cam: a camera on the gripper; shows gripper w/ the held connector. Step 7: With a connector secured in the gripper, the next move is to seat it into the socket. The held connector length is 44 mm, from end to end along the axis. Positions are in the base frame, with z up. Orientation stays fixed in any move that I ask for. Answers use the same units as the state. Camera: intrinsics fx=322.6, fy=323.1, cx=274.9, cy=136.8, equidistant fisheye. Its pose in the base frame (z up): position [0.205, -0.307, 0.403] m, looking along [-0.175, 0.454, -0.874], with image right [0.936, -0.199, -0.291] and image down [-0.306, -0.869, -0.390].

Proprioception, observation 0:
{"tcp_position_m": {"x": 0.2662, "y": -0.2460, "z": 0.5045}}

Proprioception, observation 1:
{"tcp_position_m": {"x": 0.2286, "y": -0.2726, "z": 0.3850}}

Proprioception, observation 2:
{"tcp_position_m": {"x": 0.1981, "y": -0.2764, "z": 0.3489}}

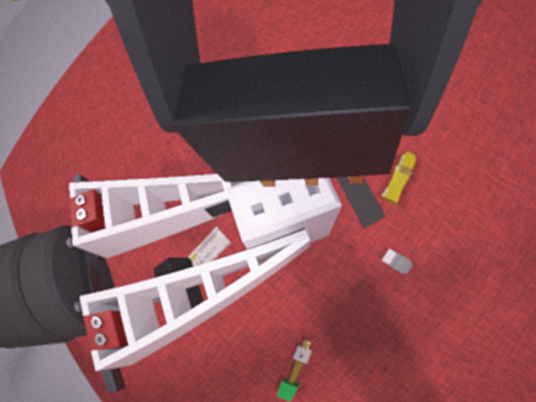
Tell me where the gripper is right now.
{"x": 0.1981, "y": -0.2764, "z": 0.3489}
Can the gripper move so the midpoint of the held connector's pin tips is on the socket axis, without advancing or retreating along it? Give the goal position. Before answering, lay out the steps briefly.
Now at {"x": 0.1981, "y": -0.2764, "z": 0.3489}
Move by {"x": -0.0054, "y": 0.0113, "z": 0.0006}
x: 0.1981 - 0.0054 = 0.1927
y: -0.2764 + 0.0113 = -0.2651
z: 0.3489 + 0.0006 = 0.3495
Answer: {"x": 0.1927, "y": -0.2651, "z": 0.3495}
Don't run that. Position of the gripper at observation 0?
{"x": 0.2662, "y": -0.2460, "z": 0.5045}
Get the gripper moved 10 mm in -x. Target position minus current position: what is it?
{"x": -0.0100, "y": 0.0000, "z": 0.0000}
